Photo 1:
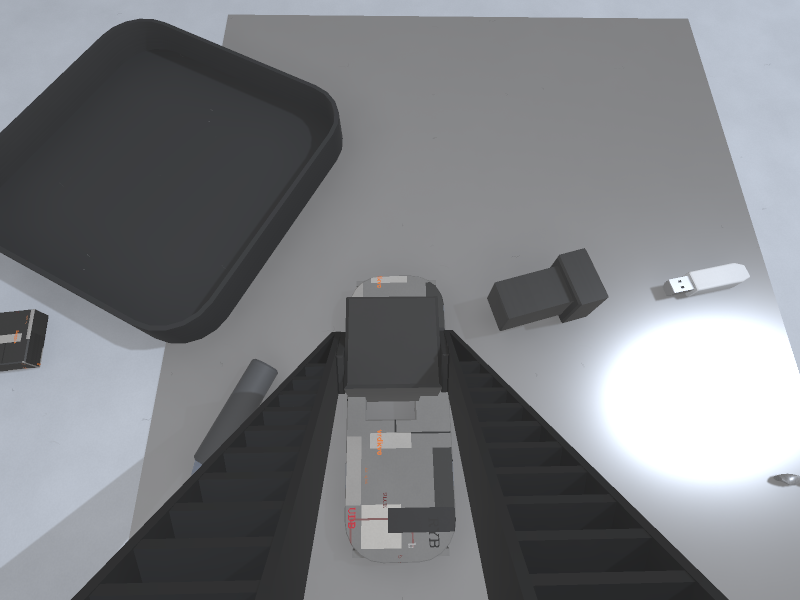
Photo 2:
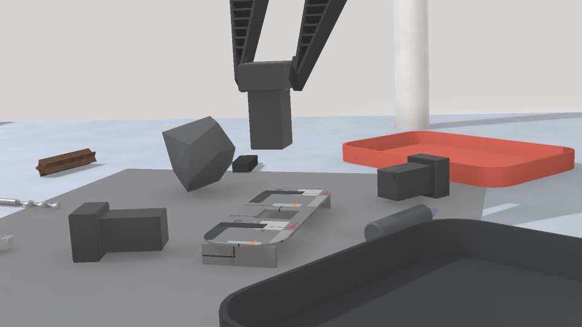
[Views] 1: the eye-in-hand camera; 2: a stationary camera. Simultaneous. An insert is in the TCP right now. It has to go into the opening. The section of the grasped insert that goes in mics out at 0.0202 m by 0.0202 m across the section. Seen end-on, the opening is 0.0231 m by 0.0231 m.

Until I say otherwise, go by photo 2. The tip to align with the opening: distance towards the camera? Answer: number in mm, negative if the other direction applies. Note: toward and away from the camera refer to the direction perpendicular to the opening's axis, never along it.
0.3
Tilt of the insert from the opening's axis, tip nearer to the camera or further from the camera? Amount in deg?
0 deg
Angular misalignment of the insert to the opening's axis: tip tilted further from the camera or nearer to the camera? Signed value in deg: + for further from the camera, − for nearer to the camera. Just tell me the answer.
0
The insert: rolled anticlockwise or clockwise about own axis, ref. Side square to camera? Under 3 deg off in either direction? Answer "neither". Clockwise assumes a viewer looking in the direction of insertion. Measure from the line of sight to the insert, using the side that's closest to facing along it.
Clockwise
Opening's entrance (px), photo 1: (390, 394)
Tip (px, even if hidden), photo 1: (392, 376)
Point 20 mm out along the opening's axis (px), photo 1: (390, 386)
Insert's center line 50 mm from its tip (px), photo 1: (392, 340)
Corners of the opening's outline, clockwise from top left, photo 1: (366, 371), (413, 370), (415, 418), (366, 419)
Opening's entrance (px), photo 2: (277, 213)
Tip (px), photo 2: (272, 146)
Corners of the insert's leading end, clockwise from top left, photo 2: (252, 149), (262, 144), (291, 144), (282, 149)
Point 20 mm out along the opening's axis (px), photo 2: (275, 182)
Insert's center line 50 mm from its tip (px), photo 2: (267, 64)
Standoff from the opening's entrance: 42.0 mm
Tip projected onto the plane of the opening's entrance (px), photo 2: (275, 213)
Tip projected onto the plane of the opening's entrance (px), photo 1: (393, 394)
